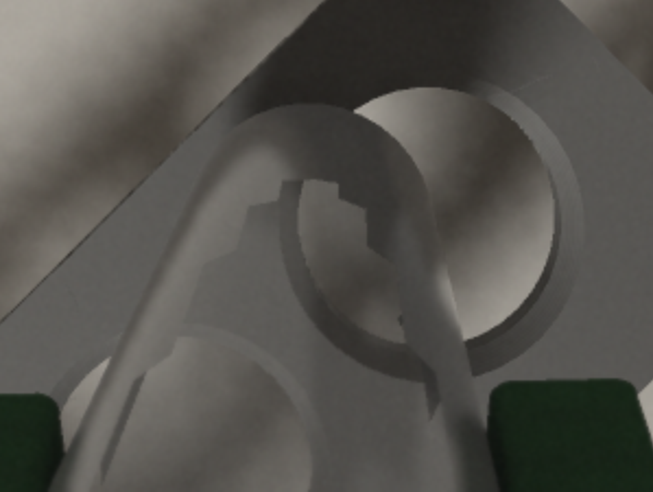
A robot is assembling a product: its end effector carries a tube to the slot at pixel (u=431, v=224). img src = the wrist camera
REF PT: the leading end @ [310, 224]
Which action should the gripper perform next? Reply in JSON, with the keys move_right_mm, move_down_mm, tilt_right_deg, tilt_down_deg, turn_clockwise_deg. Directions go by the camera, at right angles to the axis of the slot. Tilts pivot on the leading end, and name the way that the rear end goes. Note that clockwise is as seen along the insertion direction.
{"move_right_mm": 12.6, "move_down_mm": 1.7, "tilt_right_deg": 3, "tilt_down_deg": -4, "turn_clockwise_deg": 0}
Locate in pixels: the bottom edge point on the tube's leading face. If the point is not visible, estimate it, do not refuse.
[310, 335]
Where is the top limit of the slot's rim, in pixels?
[430, 89]
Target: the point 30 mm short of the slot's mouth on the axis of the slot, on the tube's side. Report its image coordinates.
[477, 309]
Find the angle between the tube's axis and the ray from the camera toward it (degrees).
16°
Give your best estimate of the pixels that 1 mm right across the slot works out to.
9.8
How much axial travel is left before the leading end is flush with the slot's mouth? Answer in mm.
Unclear from nearly end-on: roughly 0 to 12 mm. A look from the side would help.
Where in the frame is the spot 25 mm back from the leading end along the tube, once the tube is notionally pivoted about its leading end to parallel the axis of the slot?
[317, 296]
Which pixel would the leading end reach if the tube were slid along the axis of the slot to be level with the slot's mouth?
[308, 207]
